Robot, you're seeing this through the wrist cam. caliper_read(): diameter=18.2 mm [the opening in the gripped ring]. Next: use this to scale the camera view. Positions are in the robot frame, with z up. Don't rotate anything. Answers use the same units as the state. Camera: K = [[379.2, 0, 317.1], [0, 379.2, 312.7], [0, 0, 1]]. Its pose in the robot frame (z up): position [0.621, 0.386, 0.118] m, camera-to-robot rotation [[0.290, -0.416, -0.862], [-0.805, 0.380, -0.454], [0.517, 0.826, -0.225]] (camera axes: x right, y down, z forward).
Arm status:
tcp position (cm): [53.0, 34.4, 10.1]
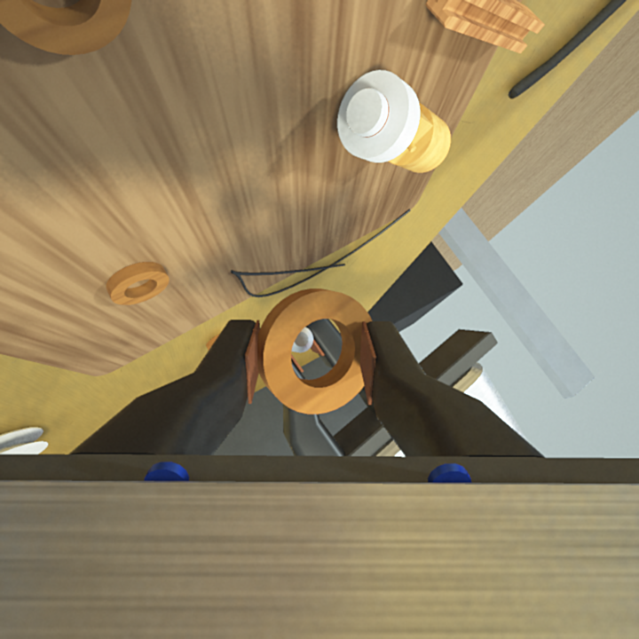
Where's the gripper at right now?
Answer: [53.0, 34.4, 10.1]
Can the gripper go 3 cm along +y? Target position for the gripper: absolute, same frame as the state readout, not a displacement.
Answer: [53.0, 37.4, 10.1]
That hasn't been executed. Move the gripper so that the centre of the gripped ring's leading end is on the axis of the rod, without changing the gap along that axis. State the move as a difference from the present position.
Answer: [0.1, 0.0, -0.2]
